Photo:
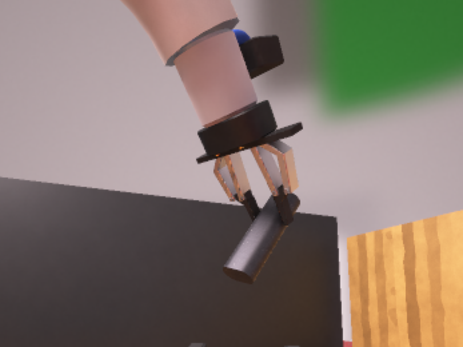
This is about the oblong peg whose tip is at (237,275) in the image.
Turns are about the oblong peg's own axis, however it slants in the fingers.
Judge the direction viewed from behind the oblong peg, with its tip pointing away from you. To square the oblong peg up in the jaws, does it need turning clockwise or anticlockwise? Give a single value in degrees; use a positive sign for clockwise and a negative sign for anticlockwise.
14

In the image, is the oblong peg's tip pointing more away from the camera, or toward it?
toward

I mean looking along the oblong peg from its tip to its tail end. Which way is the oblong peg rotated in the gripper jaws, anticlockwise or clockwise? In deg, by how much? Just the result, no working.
clockwise, 14°
